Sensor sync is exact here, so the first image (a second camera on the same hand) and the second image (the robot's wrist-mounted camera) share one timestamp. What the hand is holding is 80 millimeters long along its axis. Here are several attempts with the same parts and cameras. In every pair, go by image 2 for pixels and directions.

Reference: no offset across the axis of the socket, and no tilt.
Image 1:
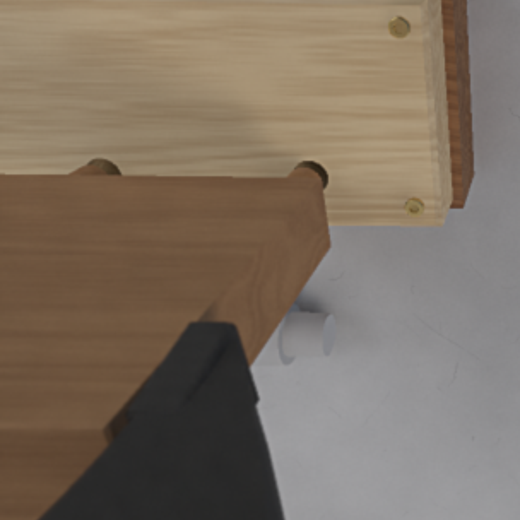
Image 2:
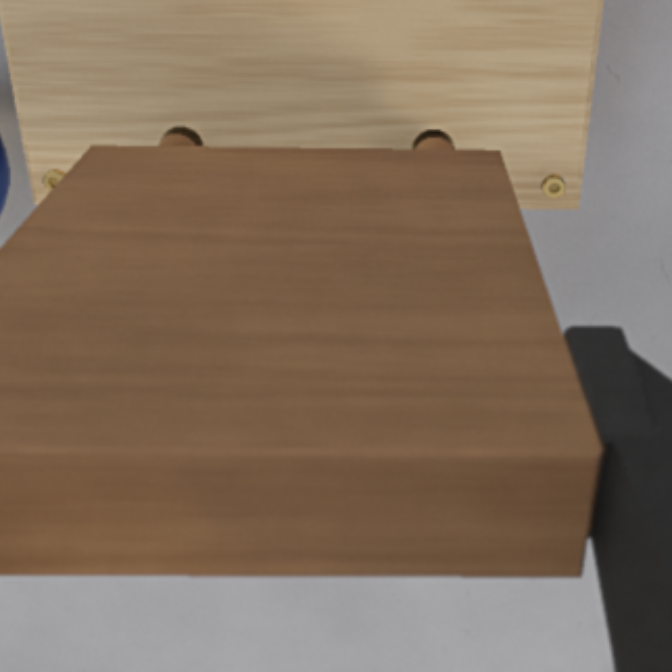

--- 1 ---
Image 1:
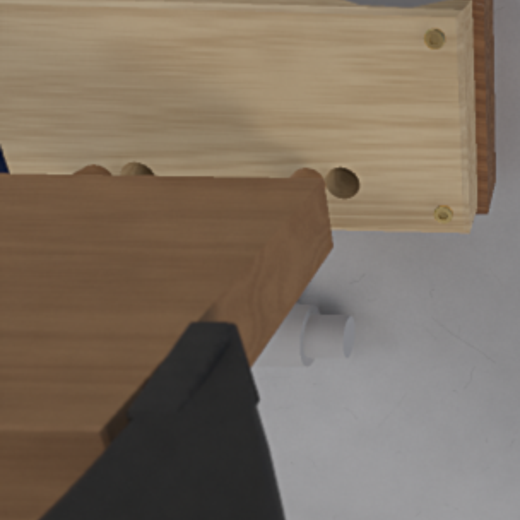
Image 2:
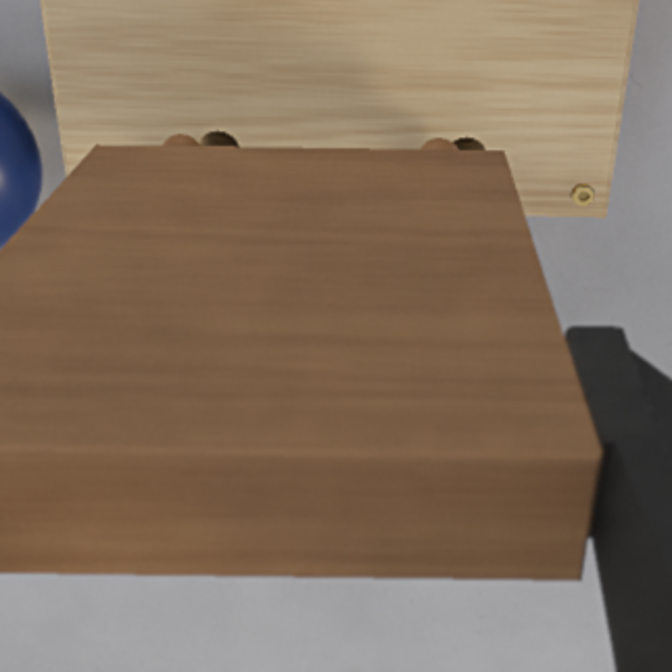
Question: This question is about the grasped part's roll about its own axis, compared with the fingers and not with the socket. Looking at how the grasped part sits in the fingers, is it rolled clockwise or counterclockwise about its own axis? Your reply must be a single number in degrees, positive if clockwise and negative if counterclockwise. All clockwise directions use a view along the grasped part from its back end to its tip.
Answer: 0

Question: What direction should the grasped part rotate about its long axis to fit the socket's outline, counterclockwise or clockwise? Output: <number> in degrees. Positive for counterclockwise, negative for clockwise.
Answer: -1

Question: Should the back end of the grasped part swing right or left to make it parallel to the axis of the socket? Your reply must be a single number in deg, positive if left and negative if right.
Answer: -1
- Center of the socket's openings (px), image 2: [342, 153]
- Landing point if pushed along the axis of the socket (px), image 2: [313, 144]
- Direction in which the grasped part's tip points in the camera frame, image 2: [0.00, -0.41, 0.91]
